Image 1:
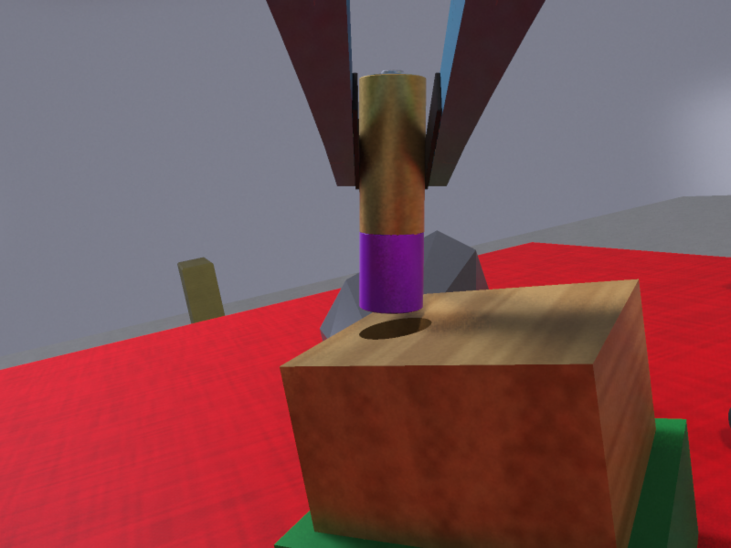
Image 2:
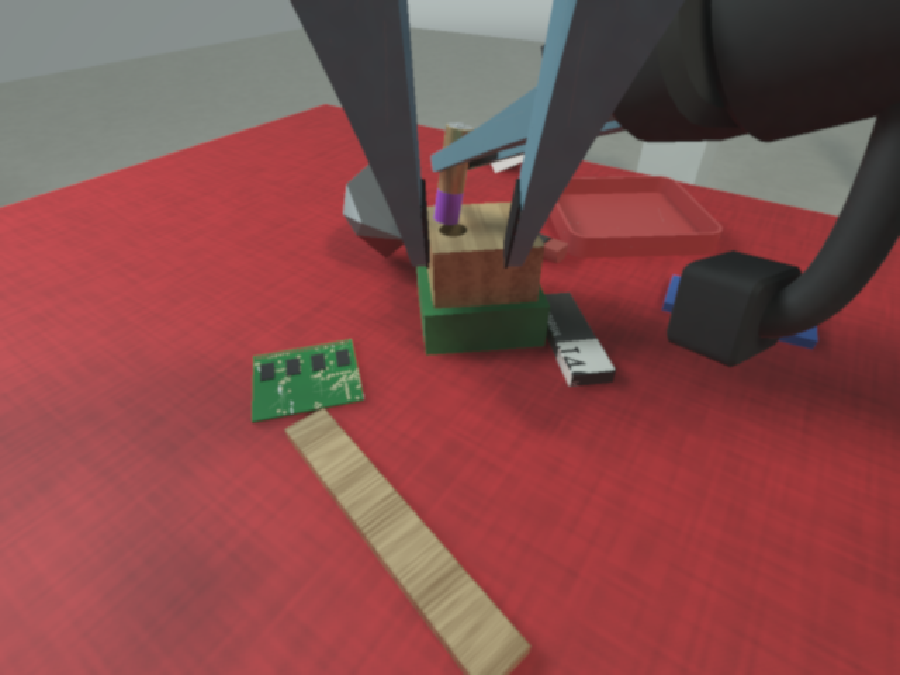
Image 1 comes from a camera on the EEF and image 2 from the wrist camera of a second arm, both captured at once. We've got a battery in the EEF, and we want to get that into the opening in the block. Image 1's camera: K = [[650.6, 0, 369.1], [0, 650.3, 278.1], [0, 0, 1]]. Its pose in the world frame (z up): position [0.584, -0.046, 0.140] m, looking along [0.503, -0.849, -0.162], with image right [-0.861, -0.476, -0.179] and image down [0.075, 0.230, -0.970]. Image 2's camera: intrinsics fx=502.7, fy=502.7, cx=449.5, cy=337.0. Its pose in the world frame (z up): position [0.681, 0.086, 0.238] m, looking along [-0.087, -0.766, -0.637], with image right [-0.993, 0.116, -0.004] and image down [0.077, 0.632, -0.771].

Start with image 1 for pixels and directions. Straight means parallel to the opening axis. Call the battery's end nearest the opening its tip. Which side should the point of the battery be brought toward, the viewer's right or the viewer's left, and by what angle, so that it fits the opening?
The viewer's right, 10°
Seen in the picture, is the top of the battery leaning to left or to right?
right
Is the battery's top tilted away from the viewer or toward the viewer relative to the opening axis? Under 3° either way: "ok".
ok
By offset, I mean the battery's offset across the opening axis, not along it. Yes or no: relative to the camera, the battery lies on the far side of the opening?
Yes
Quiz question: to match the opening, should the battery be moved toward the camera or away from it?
Toward it
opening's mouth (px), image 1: x=395, y=328
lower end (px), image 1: x=391, y=307
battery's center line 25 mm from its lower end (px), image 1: x=392, y=196
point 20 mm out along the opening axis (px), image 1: x=378, y=237
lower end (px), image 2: x=446, y=220
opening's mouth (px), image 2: x=453, y=229
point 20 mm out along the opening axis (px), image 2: x=453, y=195
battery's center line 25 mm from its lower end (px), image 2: x=452, y=175
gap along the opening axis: 3.2 mm
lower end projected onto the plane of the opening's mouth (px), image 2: x=446, y=225
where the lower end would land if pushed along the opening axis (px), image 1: x=393, y=321
